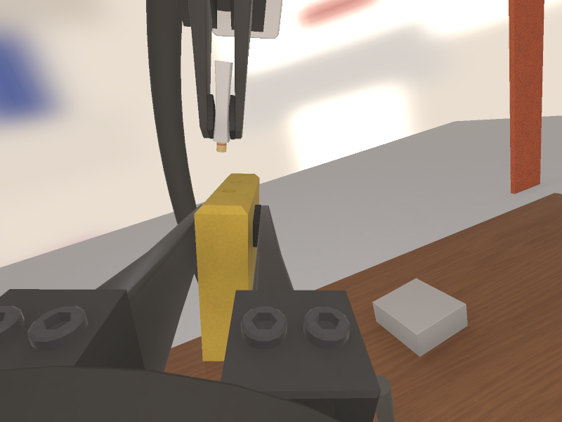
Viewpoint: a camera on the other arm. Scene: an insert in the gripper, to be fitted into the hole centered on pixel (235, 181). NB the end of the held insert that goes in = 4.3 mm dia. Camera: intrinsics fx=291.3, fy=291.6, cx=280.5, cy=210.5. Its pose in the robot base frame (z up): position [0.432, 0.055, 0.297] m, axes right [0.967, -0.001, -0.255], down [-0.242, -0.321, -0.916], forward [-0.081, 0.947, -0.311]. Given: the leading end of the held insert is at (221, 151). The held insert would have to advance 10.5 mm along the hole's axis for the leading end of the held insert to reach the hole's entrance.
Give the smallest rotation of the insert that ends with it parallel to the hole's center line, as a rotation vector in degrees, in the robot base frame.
[-7, -5, 2]
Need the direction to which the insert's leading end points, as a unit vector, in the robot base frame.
[-0.36, 0.10, -0.93]
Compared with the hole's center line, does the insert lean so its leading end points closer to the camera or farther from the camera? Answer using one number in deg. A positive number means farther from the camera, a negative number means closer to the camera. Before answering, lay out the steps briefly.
If it were straight, the insert would be seen about 85° from end-on
It's seen about 76° from end-on
Its tail end leans 85 - 76 = 9° closer to the camera, so its leading end points farther from the camera
=> 9
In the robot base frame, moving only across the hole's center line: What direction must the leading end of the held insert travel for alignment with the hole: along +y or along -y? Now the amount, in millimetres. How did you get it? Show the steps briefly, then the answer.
Move right ≈ 5.6 mm, along [0.94, 0.17, -0.28]
Move farther from the camera ≈ -17.4 mm, along [-0.18, 0.98, 0.01]
y: 5.6 × 0.17 + -17.4 × 0.98 = -16.1 mm
=> 16.1 mm -y
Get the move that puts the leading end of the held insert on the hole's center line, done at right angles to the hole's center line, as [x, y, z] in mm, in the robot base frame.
[8.3, -16.1, -1.9]
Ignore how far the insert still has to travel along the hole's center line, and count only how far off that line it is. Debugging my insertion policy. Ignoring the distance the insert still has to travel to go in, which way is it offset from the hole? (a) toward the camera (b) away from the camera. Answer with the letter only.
b
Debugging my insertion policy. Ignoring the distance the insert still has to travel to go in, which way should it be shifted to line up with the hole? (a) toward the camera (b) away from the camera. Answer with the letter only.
a
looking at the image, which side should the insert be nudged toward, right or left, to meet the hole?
right
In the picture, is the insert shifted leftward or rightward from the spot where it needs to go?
It's shifted leftward.
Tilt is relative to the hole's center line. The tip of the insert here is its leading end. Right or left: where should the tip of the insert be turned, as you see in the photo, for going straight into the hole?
right
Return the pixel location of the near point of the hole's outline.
(235, 183)
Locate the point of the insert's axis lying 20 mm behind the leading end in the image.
(222, 103)
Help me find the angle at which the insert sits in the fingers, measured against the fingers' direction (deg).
35
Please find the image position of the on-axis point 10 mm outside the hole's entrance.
(235, 156)
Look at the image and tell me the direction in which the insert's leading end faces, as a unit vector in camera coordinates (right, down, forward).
[-0.11, 0.90, 0.41]
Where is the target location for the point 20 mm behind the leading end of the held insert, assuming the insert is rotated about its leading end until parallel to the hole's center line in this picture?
(220, 103)
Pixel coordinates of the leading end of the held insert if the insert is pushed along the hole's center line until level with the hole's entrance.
(222, 174)
